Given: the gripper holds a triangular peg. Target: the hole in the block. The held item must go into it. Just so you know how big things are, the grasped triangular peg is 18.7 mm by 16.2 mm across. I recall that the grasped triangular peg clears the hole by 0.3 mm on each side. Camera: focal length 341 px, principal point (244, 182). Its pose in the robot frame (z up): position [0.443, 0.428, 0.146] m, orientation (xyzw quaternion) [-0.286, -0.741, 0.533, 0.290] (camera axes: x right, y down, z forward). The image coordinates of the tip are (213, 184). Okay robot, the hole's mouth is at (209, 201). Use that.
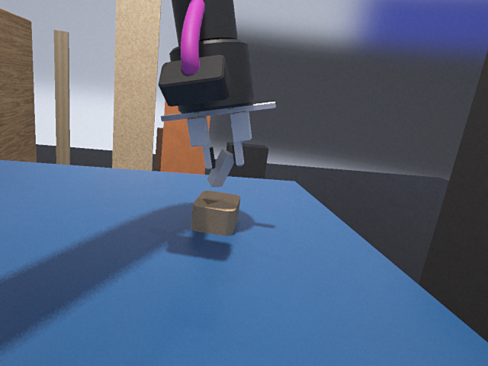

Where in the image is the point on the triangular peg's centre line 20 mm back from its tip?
(221, 168)
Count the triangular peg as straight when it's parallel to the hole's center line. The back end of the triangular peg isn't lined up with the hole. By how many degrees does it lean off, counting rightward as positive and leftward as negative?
+19°
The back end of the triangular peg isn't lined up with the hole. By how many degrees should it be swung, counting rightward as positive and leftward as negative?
-19°
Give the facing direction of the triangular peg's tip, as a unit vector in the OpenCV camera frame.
[-0.45, 0.85, 0.28]
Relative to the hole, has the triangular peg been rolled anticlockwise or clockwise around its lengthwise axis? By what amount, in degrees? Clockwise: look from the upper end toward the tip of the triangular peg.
Hard to tell from this view: somewhere between 21 deg clockwise and 6 deg anticlockwise. A closer look or another angle would help.
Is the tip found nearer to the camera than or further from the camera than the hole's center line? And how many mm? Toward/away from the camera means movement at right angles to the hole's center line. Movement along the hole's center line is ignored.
Can't tell exactly from this view: somewhere between 4.0 mm further and 18.0 mm further. I'd look again from closer, or from another side.
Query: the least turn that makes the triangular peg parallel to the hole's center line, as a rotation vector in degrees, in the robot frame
[16, 11, 0]
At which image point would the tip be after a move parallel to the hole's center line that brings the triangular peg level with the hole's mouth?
(212, 197)
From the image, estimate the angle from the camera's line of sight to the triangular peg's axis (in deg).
71
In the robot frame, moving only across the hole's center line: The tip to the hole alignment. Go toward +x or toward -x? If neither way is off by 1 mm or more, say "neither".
+x
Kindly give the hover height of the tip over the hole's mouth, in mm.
15.7
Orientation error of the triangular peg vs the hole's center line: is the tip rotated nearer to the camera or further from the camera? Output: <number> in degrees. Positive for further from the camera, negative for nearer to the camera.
4
